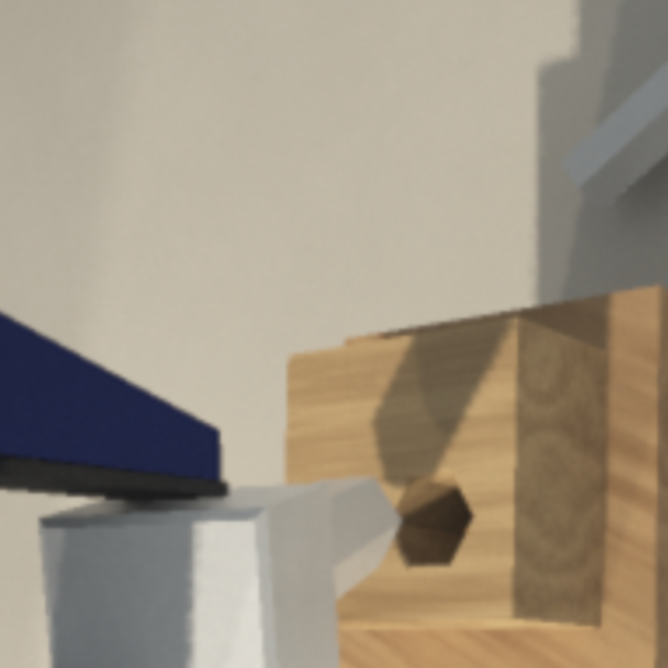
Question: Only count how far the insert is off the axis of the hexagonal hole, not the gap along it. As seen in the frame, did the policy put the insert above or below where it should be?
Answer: Below
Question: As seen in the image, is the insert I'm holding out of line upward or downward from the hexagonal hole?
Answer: downward
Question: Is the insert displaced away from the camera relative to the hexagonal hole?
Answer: Yes
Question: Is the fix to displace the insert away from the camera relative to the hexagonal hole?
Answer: No
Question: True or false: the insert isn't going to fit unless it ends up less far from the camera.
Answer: True
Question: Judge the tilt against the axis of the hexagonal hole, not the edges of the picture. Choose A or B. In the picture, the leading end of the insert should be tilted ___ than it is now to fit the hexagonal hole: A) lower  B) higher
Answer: A
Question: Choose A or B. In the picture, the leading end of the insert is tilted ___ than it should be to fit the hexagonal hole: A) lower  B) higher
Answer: B
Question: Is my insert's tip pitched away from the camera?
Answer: Yes.
